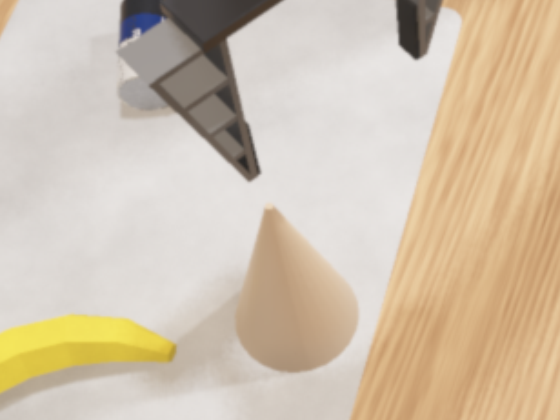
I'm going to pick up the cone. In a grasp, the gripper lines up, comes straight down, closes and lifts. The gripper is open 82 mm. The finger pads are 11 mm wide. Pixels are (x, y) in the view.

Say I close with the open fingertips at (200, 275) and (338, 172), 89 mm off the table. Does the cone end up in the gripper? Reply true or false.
true
